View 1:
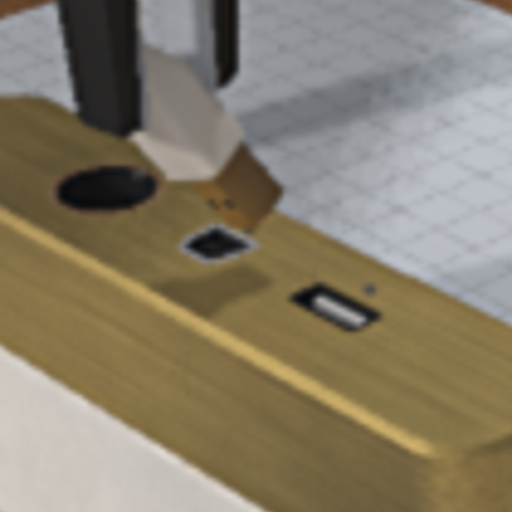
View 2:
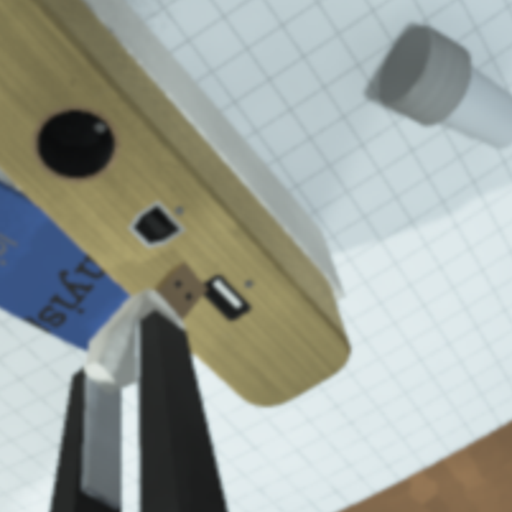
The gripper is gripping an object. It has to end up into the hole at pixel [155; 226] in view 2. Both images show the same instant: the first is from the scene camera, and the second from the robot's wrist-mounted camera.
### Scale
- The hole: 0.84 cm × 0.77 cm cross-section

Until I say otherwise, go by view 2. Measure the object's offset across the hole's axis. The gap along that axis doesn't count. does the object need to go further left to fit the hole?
yes

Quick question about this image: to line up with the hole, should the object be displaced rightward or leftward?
It should be displaced leftward.

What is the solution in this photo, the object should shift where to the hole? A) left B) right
A

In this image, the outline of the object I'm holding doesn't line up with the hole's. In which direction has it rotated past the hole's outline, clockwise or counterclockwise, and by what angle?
Counterclockwise, 8.0°.

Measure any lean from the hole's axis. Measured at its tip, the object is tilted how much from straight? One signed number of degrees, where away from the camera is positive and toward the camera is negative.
-2.4°

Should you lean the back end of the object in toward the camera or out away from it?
toward

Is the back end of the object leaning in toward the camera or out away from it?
away

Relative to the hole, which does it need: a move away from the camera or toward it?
toward

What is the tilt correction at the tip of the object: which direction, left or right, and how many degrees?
Left, 34.0°
